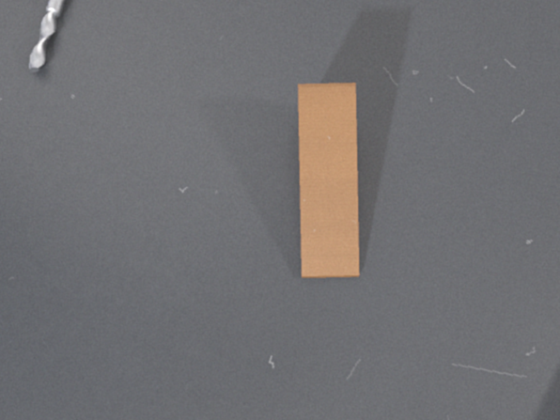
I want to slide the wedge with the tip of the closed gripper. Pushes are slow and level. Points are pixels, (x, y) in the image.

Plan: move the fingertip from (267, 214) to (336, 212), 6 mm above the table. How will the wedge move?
It slides, and turns counterclockwise by about 30° (seen from above).
